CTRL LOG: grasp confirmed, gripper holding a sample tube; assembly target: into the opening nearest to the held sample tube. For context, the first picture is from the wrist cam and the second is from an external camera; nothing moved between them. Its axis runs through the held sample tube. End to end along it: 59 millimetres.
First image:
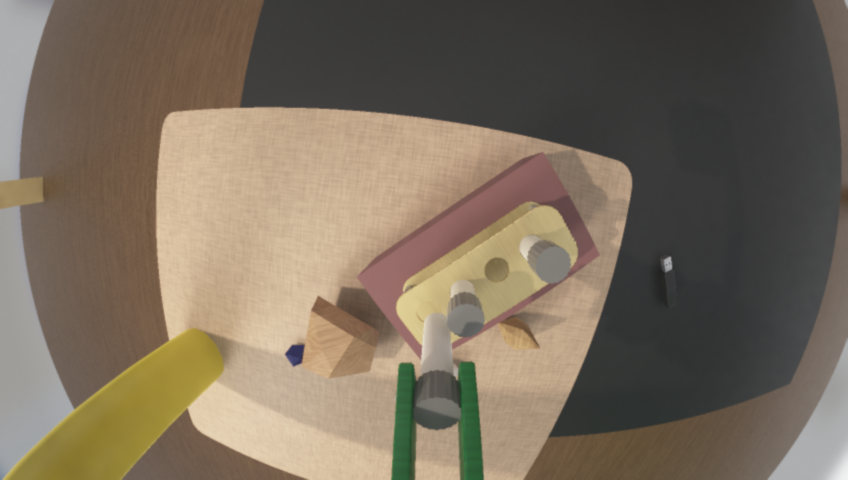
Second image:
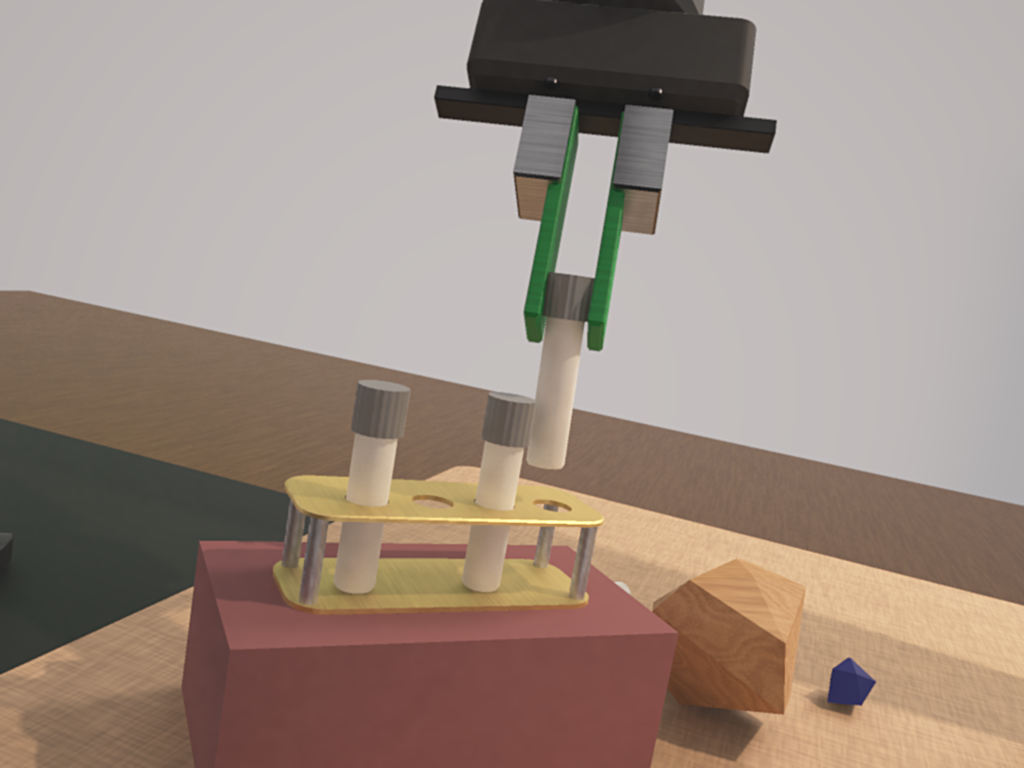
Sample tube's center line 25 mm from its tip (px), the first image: x=437, y=353
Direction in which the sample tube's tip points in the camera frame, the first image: [0.04, -0.23, 0.97]
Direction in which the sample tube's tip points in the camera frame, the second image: [-0.14, 0.99, 0.10]

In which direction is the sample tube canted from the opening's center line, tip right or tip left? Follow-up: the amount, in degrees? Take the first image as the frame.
3 degrees left

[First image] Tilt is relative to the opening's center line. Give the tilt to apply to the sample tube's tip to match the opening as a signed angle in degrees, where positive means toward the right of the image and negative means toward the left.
+3°
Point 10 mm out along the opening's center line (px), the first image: x=427, y=321
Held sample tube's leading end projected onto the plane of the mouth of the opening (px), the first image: x=437, y=312

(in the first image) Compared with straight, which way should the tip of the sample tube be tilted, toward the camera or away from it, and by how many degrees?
Away from the camera, 2°

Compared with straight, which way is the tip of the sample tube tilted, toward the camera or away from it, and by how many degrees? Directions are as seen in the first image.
Toward the camera, 2°
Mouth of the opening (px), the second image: x=552, y=505
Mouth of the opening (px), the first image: x=428, y=312
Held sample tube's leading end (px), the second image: x=544, y=465

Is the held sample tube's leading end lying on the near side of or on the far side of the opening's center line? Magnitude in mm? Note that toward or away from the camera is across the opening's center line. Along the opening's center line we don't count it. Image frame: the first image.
0.6 mm to the near side
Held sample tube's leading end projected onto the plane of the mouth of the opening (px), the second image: x=538, y=502
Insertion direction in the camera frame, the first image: [0.08, -0.18, 0.98]

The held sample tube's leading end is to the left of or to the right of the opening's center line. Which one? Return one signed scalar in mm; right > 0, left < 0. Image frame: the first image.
4.5

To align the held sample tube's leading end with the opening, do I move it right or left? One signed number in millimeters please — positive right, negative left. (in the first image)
-4.5
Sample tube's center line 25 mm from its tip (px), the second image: x=556, y=385
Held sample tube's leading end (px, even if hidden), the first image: x=436, y=323
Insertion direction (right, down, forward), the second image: [-0.17, 0.97, 0.15]

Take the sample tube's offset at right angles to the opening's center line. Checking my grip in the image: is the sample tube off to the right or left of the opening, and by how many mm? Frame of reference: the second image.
Left, 4.5 mm
